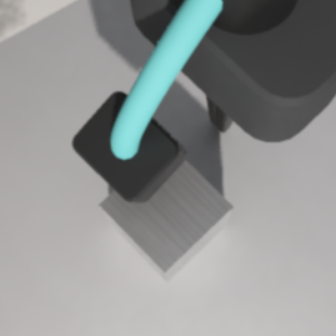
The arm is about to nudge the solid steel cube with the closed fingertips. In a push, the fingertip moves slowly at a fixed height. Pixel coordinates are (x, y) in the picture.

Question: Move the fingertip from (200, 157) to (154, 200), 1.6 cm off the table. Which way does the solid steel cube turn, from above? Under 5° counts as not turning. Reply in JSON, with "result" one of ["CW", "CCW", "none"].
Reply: {"result": "CCW"}
